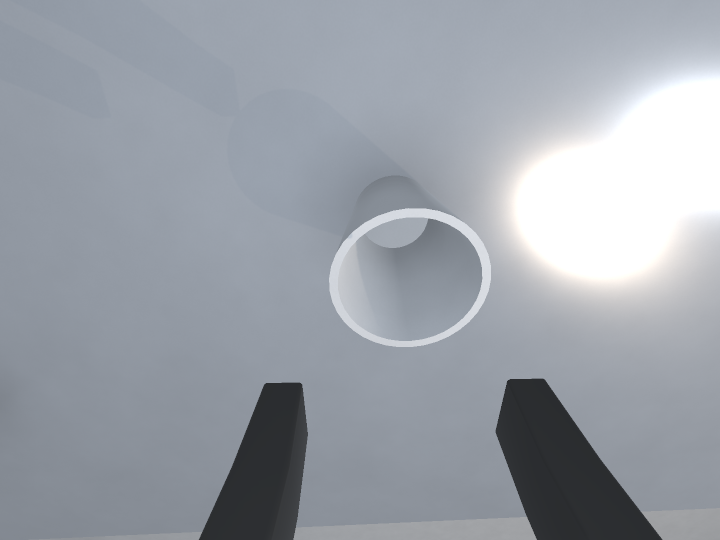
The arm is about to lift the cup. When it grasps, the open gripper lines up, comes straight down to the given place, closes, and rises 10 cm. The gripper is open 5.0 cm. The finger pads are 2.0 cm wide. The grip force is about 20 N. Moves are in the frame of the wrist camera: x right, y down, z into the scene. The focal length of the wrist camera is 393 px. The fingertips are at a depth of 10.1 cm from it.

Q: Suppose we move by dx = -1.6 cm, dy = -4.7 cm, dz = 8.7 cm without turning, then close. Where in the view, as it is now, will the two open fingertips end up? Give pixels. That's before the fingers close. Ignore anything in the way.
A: (298, 247) and (402, 246)

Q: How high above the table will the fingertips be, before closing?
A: 4.3 cm

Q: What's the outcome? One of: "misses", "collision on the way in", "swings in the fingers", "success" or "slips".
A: success
